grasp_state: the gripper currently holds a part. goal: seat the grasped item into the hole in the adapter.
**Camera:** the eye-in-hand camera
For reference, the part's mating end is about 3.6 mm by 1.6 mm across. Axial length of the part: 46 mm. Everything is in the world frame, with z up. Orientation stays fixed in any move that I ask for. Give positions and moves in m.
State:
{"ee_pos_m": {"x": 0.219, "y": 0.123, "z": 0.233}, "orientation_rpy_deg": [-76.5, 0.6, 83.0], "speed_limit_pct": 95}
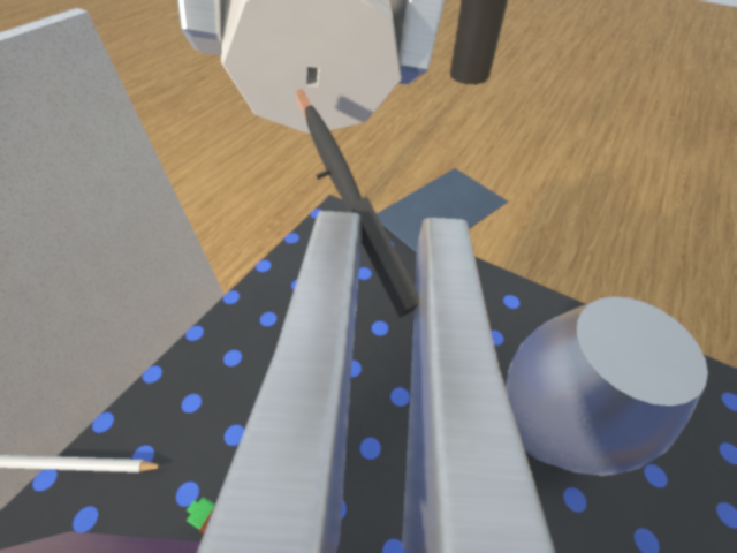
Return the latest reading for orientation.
[-76.5, 0.6, 83.0]
